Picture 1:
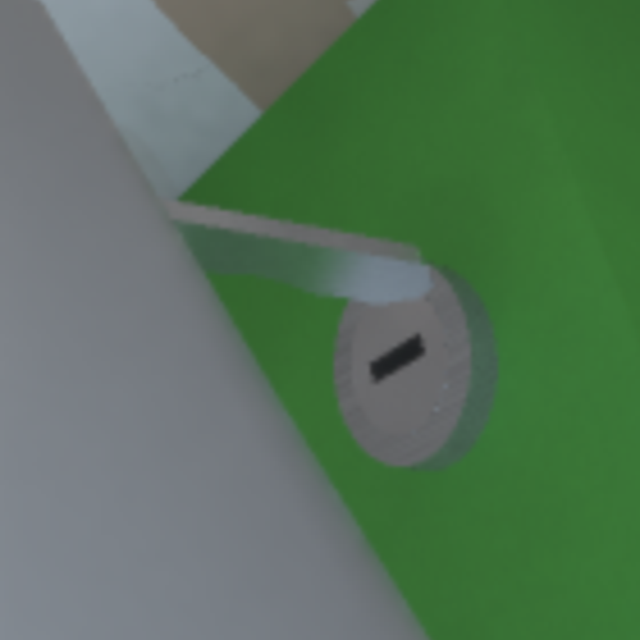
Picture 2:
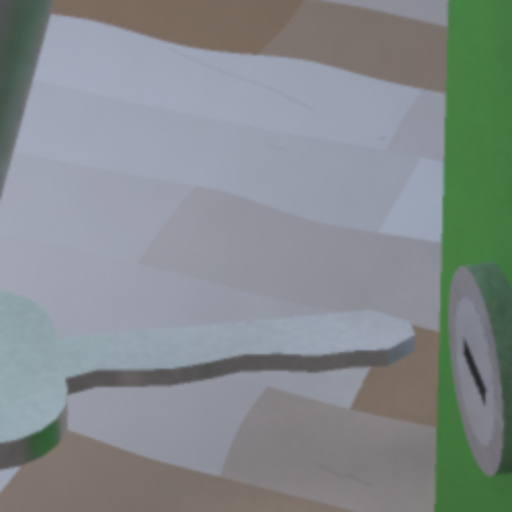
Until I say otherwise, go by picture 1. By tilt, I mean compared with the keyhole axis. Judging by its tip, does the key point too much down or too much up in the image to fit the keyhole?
up

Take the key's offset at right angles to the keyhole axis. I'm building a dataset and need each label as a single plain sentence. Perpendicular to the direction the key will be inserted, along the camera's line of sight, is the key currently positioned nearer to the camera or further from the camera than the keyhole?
It is positioned nearer to the camera.

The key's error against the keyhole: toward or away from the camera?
Toward

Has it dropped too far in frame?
No

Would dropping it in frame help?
Yes

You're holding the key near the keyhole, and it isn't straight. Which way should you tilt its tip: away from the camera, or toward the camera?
toward

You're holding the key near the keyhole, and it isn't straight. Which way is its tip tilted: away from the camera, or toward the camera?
away

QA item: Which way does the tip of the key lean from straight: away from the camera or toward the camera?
The tip leans 2° away from the camera.
